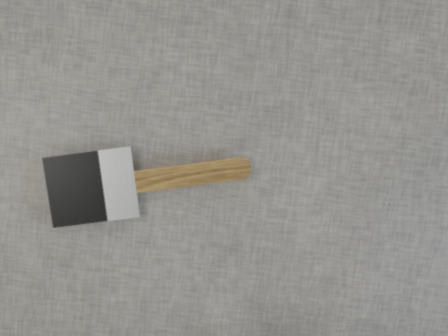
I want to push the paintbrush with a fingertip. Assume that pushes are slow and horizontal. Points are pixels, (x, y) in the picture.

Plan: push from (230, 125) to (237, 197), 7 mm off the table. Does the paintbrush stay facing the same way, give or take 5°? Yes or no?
No
